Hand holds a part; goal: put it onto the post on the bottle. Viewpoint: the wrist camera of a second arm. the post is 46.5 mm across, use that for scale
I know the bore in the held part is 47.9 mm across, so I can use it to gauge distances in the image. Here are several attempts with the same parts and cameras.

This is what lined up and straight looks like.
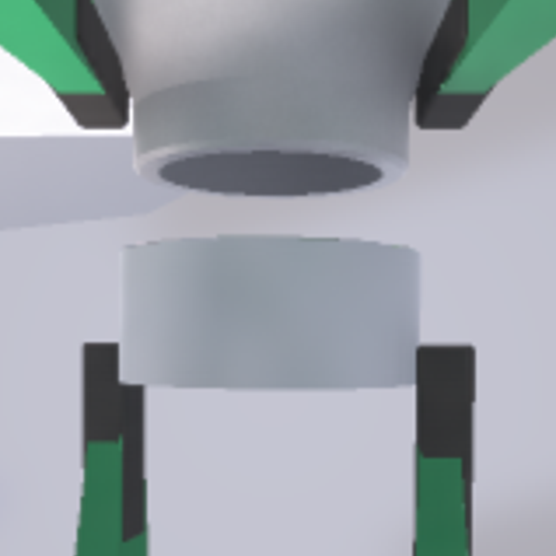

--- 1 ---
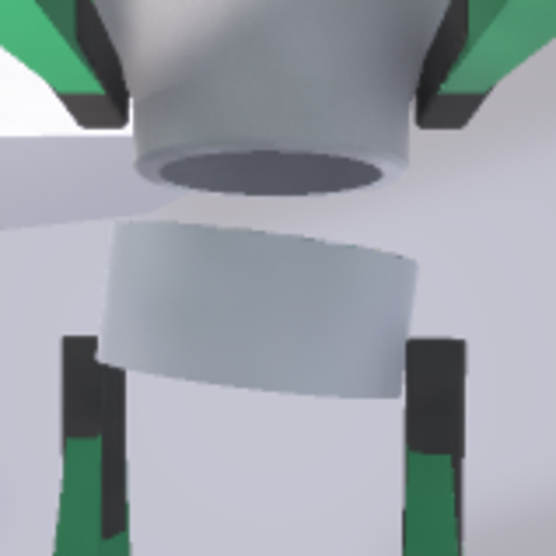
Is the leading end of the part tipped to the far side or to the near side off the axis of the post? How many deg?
Near side, 2 deg
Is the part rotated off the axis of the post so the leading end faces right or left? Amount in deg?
Right, 7 deg
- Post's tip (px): (270, 176)
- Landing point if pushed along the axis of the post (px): (266, 171)
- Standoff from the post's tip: 12.3 mm
